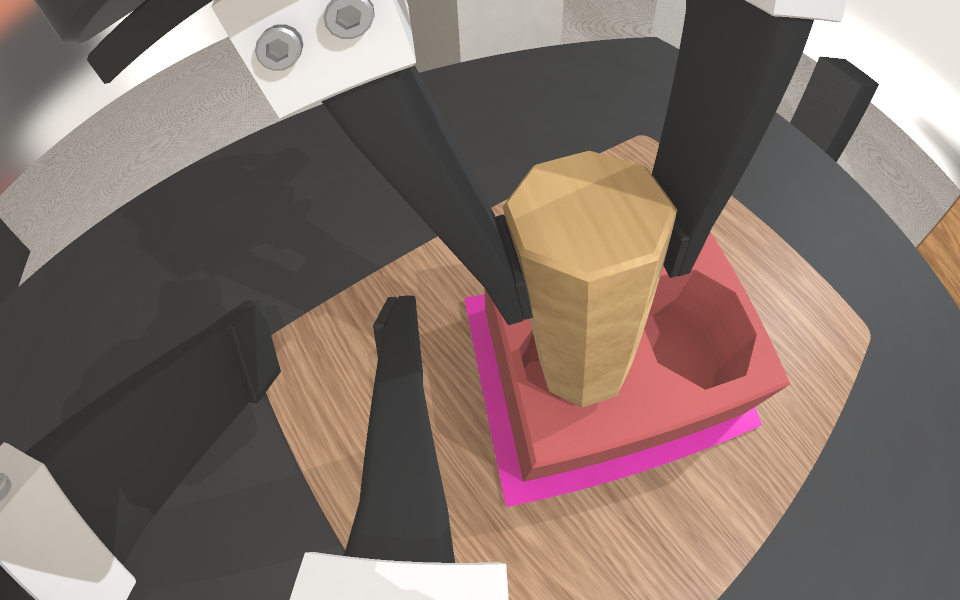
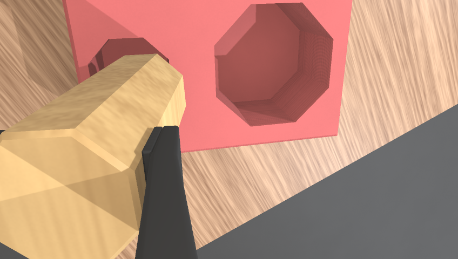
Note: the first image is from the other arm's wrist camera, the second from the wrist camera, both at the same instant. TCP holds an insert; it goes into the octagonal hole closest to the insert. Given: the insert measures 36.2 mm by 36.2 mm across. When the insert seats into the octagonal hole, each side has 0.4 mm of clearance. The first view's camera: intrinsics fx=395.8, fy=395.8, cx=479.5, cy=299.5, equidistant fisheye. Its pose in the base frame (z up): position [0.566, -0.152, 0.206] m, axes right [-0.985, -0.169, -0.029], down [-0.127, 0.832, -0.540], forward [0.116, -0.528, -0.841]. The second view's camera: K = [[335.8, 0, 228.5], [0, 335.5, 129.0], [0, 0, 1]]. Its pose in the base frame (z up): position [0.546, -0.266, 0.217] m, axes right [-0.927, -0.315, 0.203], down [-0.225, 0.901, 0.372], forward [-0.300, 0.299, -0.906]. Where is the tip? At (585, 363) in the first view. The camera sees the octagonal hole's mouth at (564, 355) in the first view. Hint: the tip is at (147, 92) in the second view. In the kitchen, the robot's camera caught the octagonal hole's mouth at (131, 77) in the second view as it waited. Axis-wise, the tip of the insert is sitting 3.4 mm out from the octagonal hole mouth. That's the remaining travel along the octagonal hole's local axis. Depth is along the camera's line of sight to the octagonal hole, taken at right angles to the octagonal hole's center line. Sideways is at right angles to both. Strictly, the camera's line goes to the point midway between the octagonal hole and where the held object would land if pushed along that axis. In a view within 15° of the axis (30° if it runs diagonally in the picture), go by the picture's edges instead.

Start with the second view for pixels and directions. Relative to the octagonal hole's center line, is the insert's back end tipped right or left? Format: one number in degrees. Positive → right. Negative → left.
-11
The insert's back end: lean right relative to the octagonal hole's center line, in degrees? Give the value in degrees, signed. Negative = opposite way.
-11
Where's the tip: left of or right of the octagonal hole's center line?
Right
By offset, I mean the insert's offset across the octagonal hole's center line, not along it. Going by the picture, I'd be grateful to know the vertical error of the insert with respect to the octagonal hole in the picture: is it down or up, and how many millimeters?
Down, 6.5 mm
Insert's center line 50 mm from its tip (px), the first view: (588, 303)
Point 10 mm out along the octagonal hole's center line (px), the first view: (568, 345)
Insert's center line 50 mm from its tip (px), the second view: (116, 132)
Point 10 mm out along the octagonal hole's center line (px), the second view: (130, 83)
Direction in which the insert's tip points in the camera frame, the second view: [-0.01, -0.38, 0.93]
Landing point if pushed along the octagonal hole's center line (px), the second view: (147, 90)
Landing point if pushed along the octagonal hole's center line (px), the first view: (583, 366)
